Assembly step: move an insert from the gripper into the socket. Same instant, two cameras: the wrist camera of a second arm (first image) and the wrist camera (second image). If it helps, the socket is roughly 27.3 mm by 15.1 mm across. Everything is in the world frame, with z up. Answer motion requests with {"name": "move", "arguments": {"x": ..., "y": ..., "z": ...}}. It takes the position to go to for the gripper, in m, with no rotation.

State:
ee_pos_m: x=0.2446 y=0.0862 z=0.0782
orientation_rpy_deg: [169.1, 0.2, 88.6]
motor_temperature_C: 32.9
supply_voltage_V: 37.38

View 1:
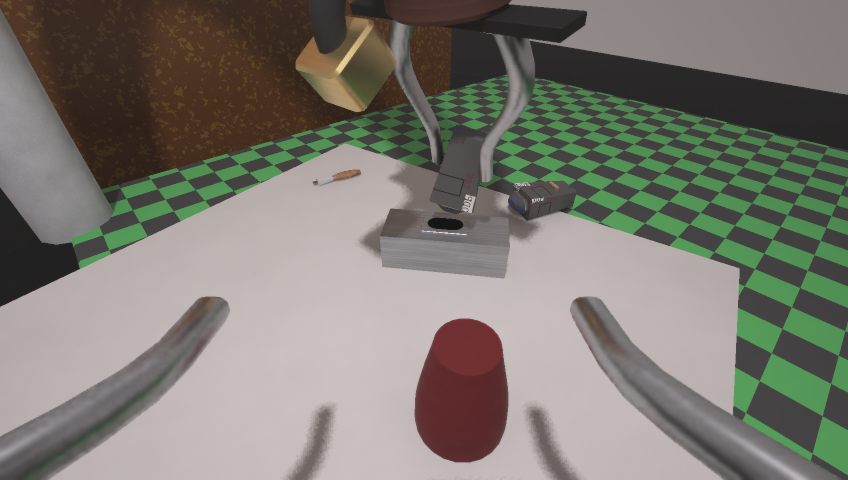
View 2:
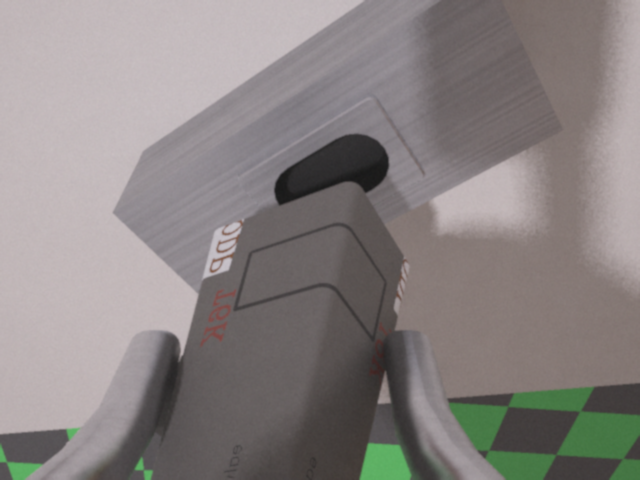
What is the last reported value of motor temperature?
32.9 C
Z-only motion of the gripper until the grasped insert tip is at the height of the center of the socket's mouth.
{"name": "move", "arguments": {"x": 0.2446, "y": 0.0862, "z": 0.0655}}
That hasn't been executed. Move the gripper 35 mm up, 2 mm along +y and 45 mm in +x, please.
{"name": "move", "arguments": {"x": 0.2896, "y": 0.0882, "z": 0.1132}}
